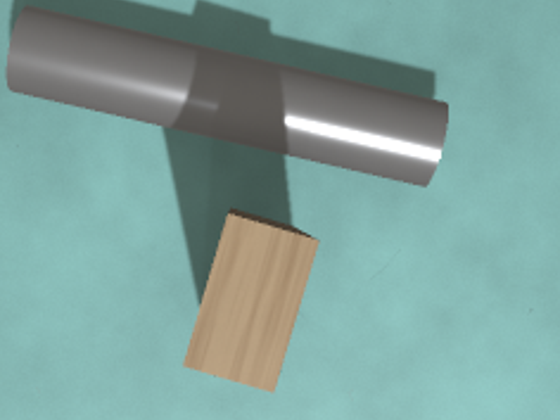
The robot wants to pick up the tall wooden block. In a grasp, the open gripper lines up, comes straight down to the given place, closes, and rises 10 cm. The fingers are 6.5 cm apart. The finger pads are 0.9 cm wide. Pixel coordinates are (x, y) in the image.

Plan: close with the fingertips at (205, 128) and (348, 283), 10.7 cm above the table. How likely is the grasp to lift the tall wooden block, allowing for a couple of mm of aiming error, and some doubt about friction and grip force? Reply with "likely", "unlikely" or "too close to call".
unlikely
